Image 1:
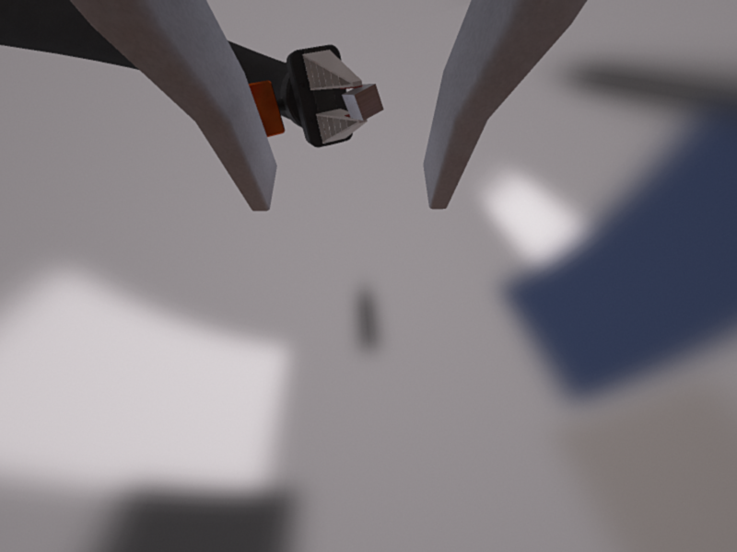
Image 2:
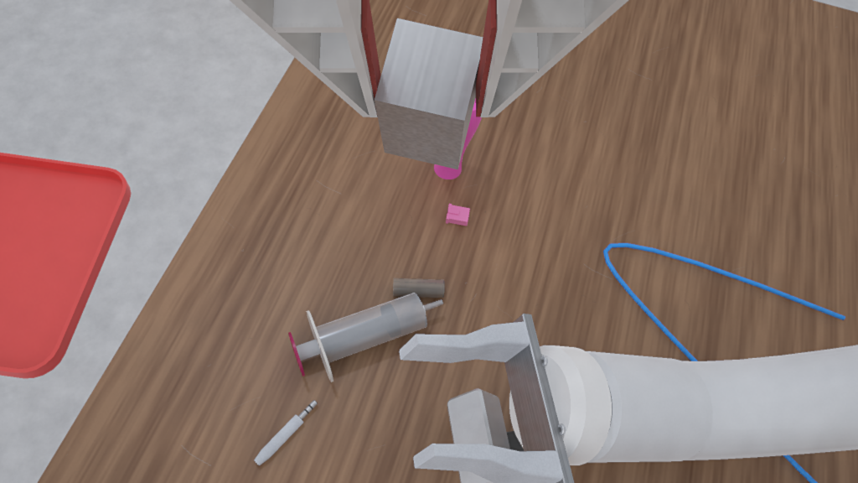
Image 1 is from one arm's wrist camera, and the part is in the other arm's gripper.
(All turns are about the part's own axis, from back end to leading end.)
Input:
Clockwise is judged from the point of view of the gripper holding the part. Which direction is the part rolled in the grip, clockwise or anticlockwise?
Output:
Clockwise
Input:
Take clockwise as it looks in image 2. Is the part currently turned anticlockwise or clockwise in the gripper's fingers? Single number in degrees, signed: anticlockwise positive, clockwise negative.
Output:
-14
